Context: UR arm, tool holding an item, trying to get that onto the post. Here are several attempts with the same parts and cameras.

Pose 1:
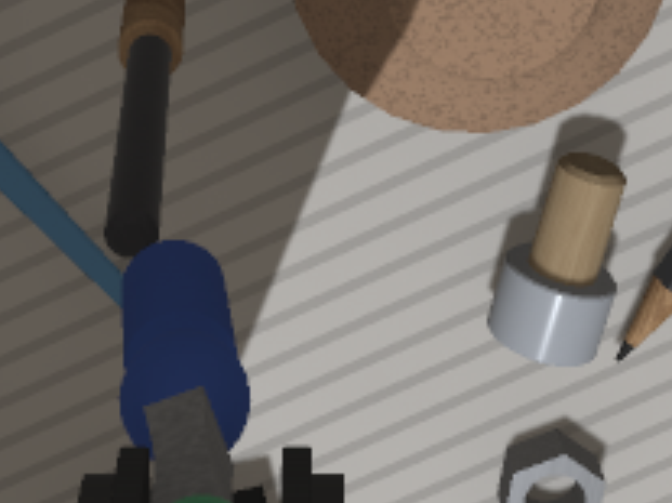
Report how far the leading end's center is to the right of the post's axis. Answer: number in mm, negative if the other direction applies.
5
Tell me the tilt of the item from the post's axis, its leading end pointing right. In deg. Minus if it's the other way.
-3
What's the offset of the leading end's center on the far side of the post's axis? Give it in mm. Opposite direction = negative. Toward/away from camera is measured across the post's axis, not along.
4
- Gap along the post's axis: 2 mm

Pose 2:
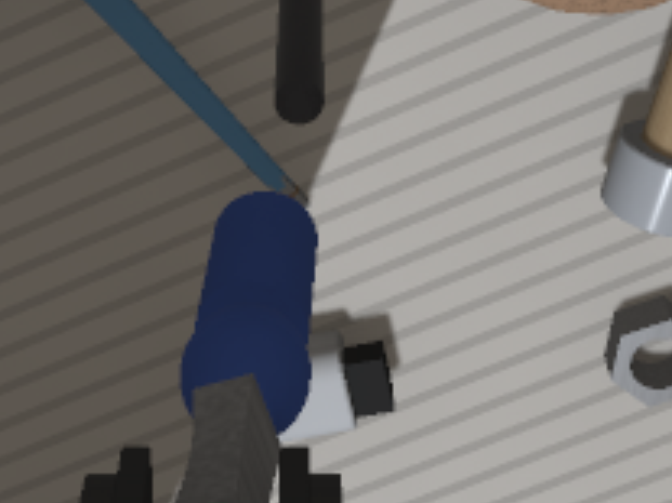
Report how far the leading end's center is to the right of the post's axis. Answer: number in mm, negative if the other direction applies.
-3
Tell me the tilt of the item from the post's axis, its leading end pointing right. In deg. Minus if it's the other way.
3
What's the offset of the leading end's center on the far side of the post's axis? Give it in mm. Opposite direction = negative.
4
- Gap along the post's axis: 24 mm

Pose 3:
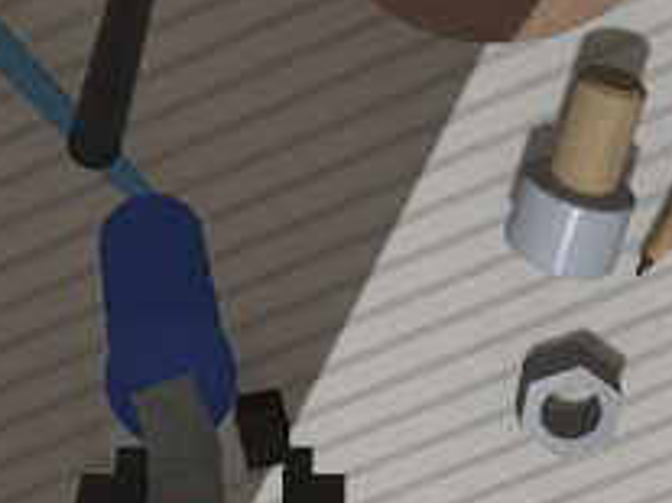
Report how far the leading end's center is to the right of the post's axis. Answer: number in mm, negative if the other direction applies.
8
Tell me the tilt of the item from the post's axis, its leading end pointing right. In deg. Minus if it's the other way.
-8
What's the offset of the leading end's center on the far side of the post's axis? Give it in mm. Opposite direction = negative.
7
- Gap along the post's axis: 4 mm

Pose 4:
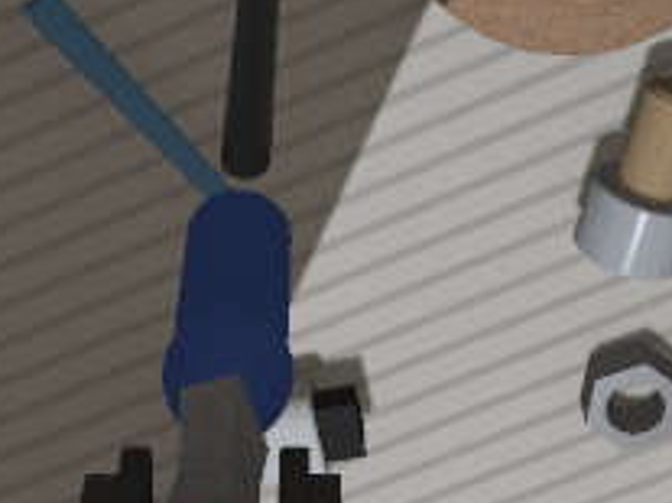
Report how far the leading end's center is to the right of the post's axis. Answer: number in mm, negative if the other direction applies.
0
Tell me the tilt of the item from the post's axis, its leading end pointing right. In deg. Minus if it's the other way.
0
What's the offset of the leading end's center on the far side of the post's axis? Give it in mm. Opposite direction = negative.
0
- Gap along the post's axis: 18 mm

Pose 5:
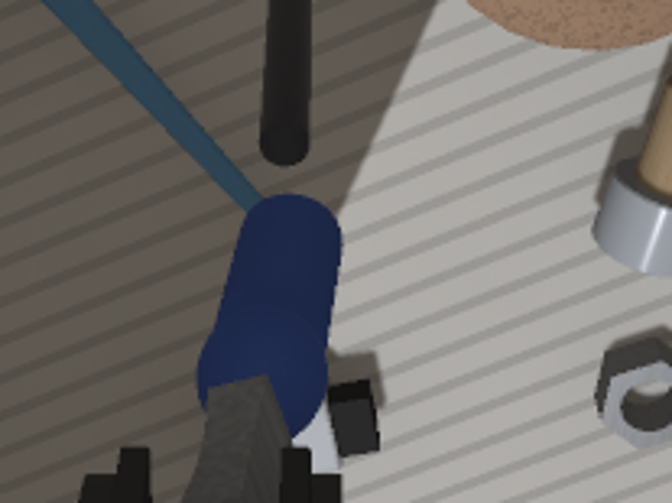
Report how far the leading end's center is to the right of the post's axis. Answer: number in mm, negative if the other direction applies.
1
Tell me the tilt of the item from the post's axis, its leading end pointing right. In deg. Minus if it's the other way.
5
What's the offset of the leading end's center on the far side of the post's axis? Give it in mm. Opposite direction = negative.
3
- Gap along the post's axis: 17 mm

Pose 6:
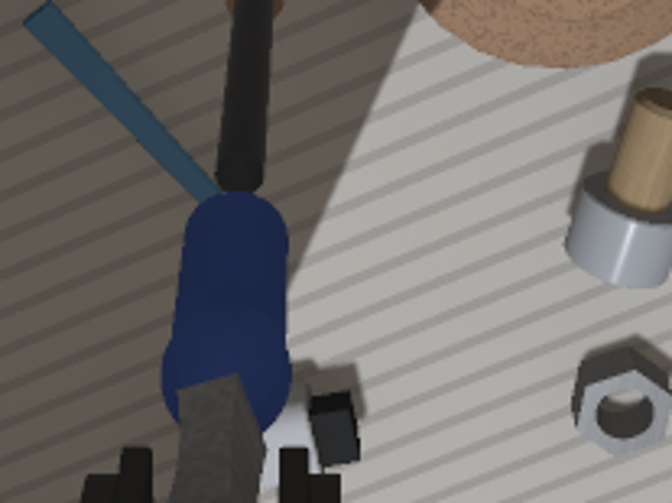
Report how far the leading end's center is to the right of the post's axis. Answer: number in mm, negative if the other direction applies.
0
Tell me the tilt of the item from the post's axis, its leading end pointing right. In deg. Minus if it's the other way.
0
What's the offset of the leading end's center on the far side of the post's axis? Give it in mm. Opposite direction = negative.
-5
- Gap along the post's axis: 24 mm

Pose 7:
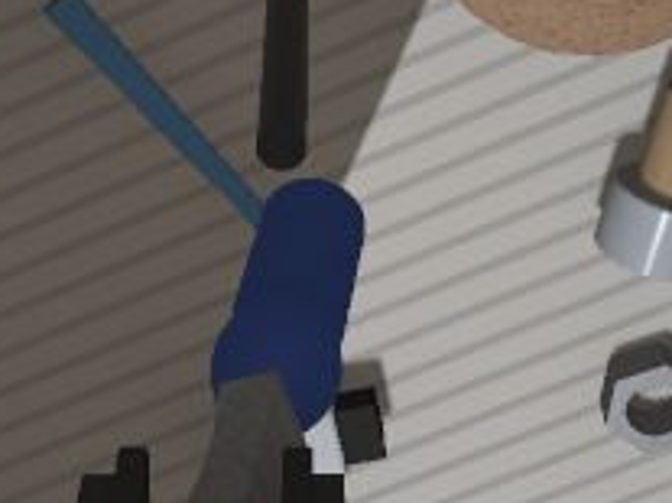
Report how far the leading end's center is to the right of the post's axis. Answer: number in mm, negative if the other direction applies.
4
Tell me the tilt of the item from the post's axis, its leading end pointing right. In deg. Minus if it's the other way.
7
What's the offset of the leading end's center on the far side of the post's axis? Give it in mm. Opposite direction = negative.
-1
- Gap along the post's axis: 19 mm

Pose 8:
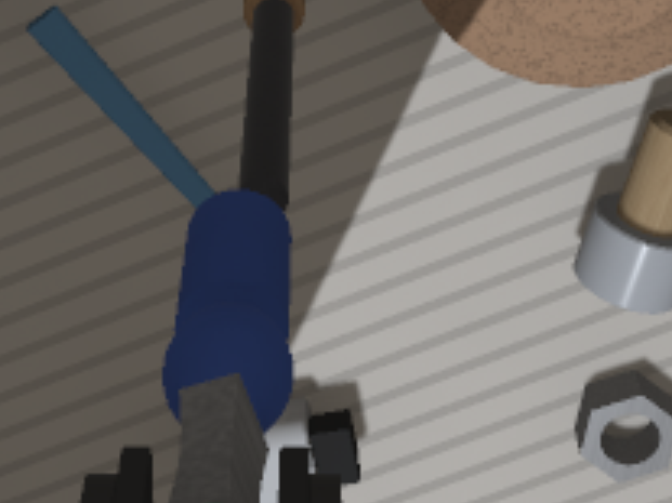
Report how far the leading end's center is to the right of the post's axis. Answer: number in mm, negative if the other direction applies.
-2
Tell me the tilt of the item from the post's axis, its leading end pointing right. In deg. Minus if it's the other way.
0
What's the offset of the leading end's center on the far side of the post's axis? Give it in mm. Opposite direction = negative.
-4
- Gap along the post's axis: 15 mm
